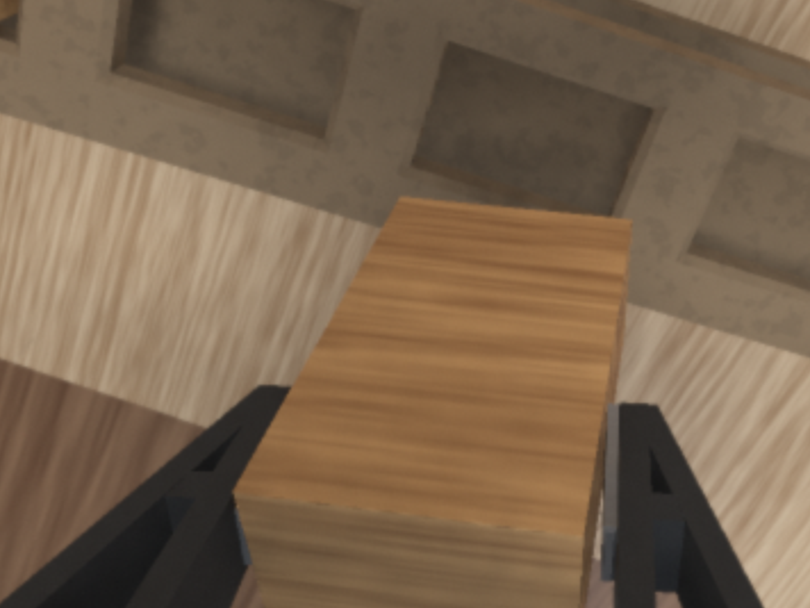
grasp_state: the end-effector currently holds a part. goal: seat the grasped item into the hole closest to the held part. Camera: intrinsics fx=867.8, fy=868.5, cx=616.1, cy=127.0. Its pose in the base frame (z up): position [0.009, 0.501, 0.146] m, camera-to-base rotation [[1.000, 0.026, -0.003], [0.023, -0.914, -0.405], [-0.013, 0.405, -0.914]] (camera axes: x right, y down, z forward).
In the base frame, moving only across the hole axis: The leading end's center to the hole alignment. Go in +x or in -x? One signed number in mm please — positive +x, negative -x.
-2
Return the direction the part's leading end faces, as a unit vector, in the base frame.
[0.09, 0.11, -0.99]
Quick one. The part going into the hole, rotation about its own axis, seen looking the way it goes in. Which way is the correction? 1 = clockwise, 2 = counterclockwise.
1
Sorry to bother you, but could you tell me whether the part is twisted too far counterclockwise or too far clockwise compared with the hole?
Counterclockwise
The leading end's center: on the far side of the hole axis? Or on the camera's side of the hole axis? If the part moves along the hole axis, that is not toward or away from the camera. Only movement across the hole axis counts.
far side
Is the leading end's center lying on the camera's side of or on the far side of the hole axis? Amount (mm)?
far side, 1 mm
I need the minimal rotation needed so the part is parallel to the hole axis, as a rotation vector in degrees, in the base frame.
[-6, 5, 0]
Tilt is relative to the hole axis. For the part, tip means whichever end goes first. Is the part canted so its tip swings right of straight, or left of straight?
Right
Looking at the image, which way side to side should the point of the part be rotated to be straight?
Left
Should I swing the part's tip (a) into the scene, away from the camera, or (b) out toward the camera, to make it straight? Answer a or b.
a
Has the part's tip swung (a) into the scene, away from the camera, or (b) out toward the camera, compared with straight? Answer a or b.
b
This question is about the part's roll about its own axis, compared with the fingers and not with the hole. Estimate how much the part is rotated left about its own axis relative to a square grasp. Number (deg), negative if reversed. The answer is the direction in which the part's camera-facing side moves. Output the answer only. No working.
0
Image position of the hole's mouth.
(529, 142)
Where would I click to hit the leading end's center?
(516, 264)
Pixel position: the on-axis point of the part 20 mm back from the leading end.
(476, 385)
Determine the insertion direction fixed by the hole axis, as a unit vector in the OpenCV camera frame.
[0.01, -0.41, 0.91]
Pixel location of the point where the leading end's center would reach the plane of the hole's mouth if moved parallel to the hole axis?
(540, 152)
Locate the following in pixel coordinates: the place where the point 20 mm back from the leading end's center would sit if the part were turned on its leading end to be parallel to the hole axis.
(493, 370)
